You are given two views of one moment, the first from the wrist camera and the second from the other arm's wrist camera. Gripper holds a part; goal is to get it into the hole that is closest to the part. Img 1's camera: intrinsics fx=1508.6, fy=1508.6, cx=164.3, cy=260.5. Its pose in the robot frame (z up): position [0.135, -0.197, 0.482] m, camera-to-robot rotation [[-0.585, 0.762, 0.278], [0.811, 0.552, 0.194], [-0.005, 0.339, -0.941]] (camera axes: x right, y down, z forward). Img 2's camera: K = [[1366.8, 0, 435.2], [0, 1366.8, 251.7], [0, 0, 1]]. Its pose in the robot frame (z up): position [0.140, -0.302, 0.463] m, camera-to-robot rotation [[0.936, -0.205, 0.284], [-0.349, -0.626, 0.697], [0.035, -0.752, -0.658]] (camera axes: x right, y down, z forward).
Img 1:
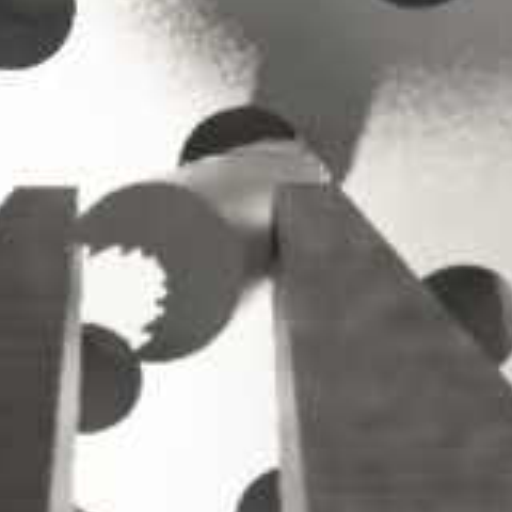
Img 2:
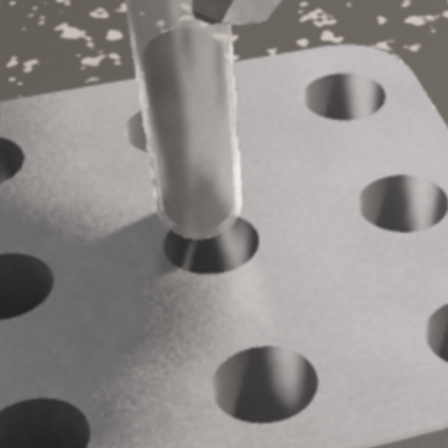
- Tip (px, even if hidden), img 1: (277, 197)
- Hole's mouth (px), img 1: (242, 170)
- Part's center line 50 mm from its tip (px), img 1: (158, 268)
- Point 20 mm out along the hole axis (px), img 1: (253, 240)
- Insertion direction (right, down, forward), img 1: [0.01, -0.34, 0.94]
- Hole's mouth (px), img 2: (211, 242)
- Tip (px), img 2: (199, 207)
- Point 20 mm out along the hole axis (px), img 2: (199, 115)
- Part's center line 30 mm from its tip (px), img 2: (183, 55)
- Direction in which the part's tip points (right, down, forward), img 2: [-0.09, 0.53, 0.85]
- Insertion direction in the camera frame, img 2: [-0.03, 0.75, 0.66]
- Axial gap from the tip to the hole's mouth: 3.4 mm
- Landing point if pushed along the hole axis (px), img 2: (201, 227)
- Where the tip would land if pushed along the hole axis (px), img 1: (274, 186)
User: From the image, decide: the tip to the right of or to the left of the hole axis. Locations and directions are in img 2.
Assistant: Left
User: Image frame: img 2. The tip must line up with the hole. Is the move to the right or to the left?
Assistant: Right
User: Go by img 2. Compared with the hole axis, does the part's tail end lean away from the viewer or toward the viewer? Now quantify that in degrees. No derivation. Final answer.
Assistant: Toward, 17.1°
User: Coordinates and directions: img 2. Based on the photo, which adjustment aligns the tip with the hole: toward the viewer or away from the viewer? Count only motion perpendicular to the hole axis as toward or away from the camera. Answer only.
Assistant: Toward
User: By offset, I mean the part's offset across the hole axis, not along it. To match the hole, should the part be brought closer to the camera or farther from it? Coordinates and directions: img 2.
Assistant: Closer
